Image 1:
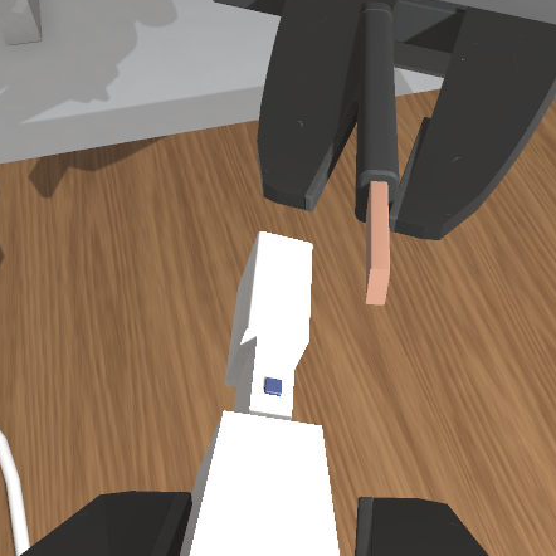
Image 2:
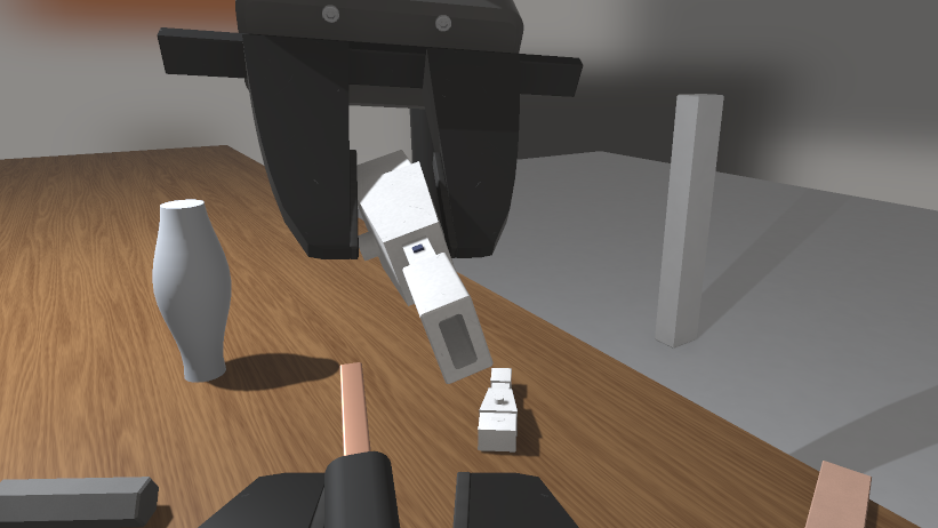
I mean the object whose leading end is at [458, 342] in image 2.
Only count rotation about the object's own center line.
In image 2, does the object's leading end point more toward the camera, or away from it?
Toward

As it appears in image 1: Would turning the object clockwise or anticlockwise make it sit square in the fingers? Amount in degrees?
21° anticlockwise

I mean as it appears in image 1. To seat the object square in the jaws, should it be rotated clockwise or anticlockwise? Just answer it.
Anticlockwise

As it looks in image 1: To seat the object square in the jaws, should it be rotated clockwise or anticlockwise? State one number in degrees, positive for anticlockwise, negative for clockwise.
21
